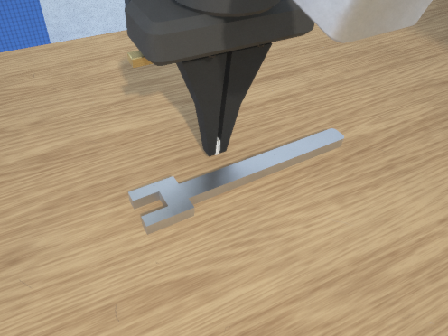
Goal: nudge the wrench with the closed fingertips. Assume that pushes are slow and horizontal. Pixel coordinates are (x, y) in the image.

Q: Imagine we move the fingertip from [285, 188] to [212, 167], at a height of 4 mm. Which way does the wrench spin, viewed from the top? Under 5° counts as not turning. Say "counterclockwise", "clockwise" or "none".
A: none

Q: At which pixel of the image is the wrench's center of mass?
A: [239, 173]

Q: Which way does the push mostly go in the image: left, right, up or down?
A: left
